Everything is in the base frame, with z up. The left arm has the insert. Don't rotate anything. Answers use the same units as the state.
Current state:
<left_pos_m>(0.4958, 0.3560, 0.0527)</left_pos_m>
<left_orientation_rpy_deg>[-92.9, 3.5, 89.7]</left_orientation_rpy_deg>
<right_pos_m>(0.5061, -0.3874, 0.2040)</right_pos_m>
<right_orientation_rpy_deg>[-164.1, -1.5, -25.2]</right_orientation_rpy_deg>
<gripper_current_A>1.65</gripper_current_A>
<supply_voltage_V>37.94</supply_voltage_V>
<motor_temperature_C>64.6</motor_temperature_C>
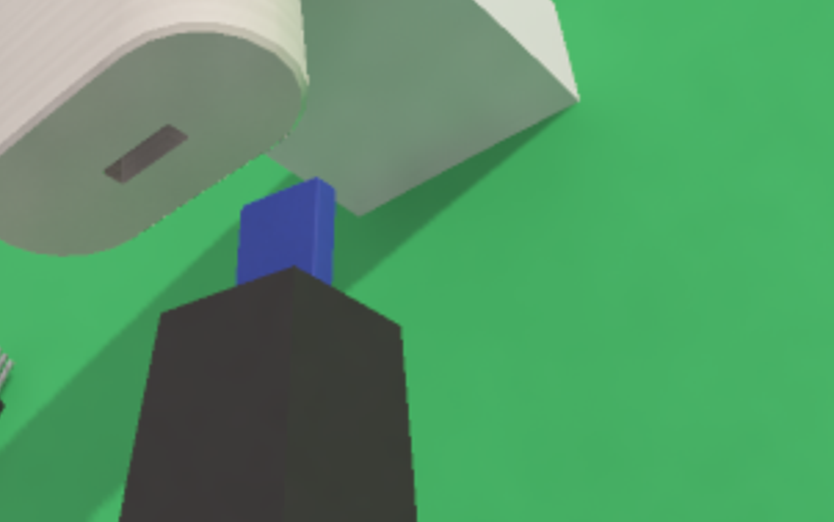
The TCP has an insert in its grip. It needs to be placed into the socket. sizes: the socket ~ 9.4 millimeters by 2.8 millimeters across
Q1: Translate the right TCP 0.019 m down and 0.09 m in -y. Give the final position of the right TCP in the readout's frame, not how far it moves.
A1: (0.5061, -0.4774, 0.1850)
